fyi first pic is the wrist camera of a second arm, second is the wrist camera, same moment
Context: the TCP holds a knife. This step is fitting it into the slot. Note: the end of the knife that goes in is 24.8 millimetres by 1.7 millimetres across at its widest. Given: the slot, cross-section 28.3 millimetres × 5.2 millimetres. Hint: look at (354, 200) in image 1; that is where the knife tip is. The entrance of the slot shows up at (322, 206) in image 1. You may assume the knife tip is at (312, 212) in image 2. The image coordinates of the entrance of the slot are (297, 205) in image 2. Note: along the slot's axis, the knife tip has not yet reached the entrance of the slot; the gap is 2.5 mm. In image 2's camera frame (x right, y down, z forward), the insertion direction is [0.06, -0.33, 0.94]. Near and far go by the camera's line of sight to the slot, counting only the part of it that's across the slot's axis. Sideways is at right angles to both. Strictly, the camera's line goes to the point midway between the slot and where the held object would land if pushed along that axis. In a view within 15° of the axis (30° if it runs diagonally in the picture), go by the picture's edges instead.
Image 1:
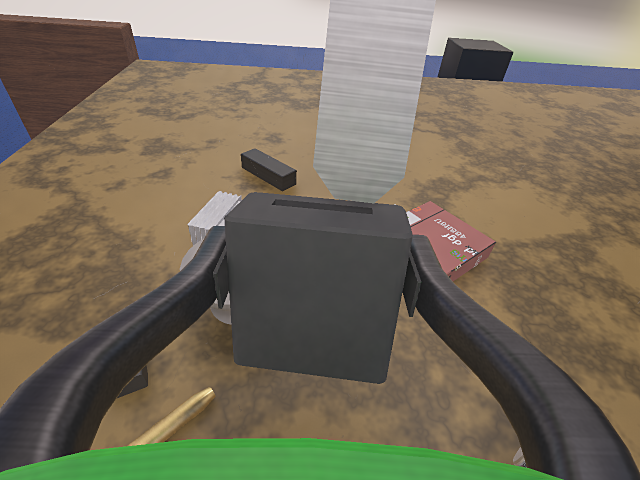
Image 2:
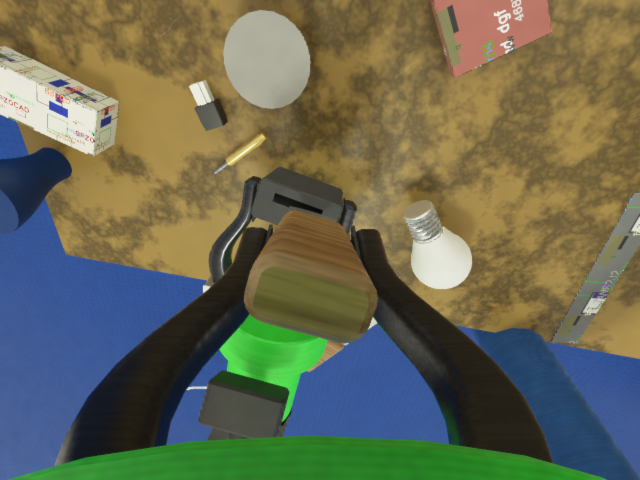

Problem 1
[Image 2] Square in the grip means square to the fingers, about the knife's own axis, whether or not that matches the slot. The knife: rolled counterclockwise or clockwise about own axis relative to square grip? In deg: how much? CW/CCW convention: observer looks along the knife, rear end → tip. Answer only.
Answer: Clockwise, 15.8 deg
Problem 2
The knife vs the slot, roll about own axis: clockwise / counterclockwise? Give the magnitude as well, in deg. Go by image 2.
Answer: Counterclockwise, 3.0 deg
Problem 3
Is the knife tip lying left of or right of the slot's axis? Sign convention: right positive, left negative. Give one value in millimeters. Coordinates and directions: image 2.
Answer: 8.8
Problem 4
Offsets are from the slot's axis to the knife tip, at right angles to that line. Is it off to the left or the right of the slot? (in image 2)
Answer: right
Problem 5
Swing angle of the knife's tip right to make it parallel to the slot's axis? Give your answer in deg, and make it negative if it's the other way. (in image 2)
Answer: 1.4
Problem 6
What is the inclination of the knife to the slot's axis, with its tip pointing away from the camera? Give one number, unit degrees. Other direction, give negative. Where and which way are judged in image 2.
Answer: 9.2
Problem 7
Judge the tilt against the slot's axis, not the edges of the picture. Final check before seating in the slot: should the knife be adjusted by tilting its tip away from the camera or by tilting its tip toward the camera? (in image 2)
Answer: It should be adjusted by tilting its tip 9.2° toward the camera.
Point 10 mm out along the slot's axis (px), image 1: (324, 171)
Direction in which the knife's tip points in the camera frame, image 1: [-0.11, 0.95, 0.29]
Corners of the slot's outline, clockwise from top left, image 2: (275, 192), (323, 210), (320, 218), (272, 201)
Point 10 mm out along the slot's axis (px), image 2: (295, 210)
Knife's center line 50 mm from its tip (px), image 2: (312, 226)
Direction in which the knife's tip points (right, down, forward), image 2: [-0.02, -0.21, 0.98]
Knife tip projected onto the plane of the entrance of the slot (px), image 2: (312, 211)
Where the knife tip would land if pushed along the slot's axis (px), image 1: (353, 209)
